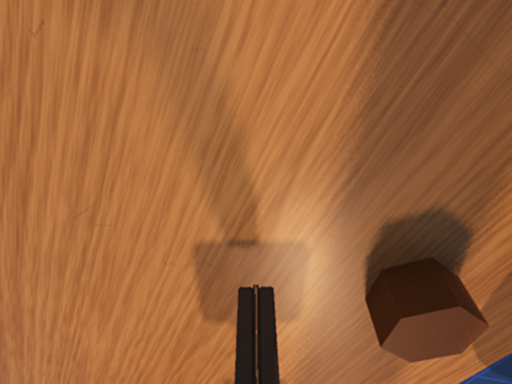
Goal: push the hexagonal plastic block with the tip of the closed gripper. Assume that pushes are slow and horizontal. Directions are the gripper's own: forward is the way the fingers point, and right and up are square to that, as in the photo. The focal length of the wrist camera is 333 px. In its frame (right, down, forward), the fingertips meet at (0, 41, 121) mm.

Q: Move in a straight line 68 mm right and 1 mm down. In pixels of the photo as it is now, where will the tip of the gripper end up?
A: (442, 303)

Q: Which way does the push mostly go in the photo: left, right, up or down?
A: right

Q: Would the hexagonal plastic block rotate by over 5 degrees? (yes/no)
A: yes

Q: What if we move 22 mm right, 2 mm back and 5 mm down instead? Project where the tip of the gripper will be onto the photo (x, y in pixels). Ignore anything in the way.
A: (316, 316)

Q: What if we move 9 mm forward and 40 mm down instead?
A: (256, 337)
